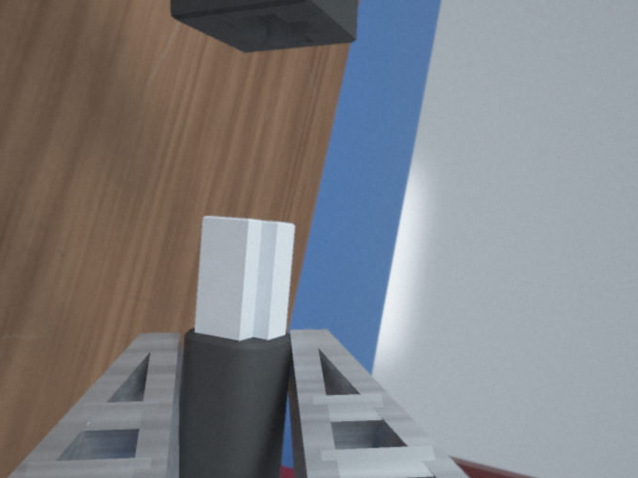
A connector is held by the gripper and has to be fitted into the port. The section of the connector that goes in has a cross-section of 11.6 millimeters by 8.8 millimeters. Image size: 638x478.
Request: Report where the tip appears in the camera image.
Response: (249, 220)
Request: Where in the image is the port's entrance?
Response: (269, 31)
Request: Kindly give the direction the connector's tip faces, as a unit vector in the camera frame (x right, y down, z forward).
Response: [0.08, -0.99, -0.08]
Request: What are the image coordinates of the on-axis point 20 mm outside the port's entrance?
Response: (267, 202)
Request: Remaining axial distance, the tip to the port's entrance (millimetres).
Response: 22.5 mm
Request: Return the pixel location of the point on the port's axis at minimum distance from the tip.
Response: (267, 222)
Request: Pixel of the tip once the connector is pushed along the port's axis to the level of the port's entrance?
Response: (250, 38)
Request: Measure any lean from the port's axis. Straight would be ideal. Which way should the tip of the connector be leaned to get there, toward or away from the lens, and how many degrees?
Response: Toward the lens, 6°
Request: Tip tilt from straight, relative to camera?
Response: 6° away from the camera.
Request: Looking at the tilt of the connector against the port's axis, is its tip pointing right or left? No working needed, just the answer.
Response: right
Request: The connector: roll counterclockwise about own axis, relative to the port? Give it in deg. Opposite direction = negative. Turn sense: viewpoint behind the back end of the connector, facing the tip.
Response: 2
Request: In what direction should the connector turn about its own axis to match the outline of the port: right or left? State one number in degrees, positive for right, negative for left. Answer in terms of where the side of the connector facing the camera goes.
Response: 2
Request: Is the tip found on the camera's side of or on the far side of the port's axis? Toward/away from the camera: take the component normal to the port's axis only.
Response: far side
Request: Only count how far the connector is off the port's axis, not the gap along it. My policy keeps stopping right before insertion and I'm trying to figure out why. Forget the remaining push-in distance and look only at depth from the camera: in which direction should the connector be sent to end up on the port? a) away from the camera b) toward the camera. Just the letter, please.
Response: b
